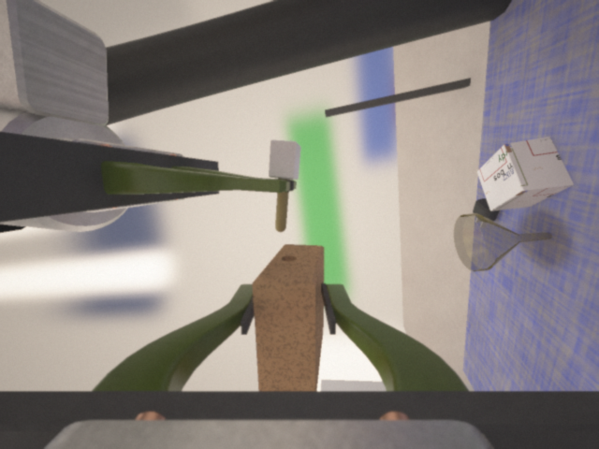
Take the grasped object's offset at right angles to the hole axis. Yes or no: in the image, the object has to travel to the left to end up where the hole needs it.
No
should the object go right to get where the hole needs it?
yes
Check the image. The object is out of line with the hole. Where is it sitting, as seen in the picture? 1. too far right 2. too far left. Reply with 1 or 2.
2
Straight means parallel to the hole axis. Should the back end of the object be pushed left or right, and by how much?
Left, 6°
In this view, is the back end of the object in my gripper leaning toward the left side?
No
